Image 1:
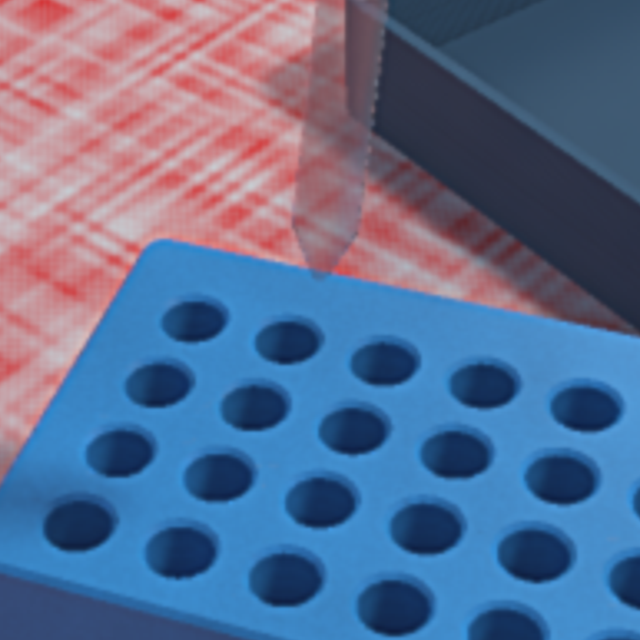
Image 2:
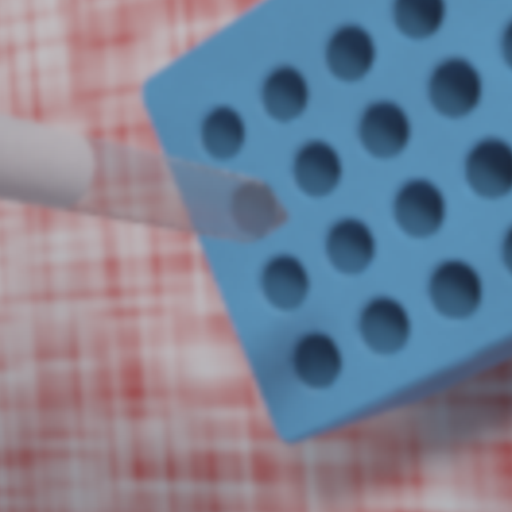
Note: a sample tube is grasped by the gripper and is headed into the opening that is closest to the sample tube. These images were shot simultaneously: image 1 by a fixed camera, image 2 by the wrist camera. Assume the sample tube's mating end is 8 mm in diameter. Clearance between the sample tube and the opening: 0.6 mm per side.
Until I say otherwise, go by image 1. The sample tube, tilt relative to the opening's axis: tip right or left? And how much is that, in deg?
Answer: left, 6 degrees
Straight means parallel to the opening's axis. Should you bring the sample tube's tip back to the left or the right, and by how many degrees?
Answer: The right, 6°
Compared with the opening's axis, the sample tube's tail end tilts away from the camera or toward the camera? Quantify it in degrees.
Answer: away, 6 degrees
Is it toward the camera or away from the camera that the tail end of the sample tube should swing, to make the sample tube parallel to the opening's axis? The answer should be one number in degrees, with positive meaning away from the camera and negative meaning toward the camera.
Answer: -6
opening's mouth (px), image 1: [319, 498]
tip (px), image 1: [319, 275]
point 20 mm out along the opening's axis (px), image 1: [317, 383]
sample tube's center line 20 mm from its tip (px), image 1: [336, 132]
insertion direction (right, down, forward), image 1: [0.06, 0.83, 0.56]
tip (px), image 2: [282, 217]
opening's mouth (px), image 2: [416, 210]
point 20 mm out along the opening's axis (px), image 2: [350, 213]
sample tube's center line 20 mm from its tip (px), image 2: [185, 196]
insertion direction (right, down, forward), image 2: [0.44, 0.01, 0.90]
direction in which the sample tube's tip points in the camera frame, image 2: [0.43, 0.16, 0.89]
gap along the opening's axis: 37.6 mm
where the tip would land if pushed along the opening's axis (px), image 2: [419, 209]
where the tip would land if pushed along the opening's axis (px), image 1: [322, 500]
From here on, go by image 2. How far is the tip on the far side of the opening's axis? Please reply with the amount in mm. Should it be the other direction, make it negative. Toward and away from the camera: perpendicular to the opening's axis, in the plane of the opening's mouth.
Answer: -0.5
